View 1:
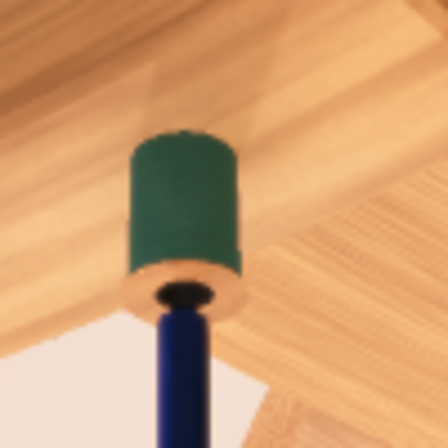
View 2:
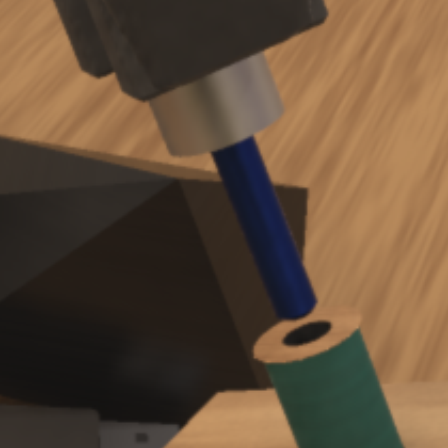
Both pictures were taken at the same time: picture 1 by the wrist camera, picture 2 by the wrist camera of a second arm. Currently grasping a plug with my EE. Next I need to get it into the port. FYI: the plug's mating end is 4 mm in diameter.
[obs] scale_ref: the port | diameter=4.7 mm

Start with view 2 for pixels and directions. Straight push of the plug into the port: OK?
Yes. It's lined up and straight, so push it straight in.
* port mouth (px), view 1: (184, 295)
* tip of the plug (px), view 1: (183, 316)
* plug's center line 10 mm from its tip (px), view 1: (183, 422)
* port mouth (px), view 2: (307, 333)
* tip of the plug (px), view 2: (298, 313)
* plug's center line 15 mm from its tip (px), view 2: (238, 161)
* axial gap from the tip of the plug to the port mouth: 2.1 mm
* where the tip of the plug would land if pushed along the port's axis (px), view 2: (306, 334)
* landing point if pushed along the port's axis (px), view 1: (183, 294)
